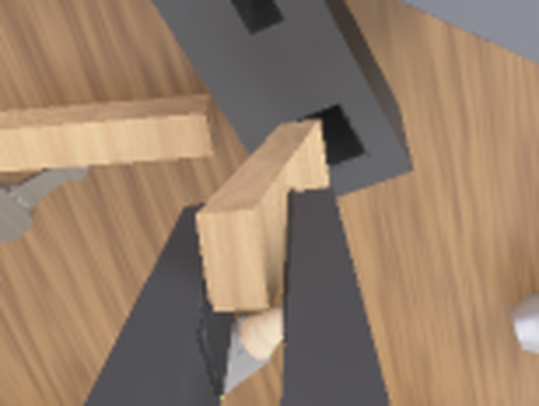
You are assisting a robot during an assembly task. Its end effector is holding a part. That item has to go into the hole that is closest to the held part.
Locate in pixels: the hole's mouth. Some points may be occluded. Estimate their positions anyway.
(331, 139)

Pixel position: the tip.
(305, 153)

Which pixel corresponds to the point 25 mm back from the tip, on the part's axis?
(283, 184)

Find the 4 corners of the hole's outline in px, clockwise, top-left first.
(296, 122), (338, 106), (366, 155), (325, 170)

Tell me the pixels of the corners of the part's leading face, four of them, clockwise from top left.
(280, 124), (319, 119), (329, 183), (290, 187)

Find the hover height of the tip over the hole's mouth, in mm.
12 mm

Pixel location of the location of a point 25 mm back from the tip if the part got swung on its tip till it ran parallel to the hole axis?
(307, 234)

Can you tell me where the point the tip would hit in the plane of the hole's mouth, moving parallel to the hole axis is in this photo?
(303, 120)

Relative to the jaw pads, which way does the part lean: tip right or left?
right

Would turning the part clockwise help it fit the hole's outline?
No.

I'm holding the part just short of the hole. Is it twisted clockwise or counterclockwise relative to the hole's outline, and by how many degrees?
Clockwise, 14 degrees.

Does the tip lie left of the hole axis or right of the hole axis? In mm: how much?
left, 7 mm

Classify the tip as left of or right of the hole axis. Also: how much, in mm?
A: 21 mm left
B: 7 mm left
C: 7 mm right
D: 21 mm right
B

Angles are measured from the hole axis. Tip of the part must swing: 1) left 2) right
1

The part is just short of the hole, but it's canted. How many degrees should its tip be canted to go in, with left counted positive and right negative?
+9°

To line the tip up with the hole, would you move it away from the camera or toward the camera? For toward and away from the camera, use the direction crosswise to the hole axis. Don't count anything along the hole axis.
away

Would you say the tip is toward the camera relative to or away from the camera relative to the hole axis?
toward

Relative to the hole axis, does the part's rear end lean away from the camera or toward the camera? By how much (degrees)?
toward, 26 degrees

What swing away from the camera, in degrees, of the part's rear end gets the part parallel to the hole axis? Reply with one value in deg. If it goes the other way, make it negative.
26
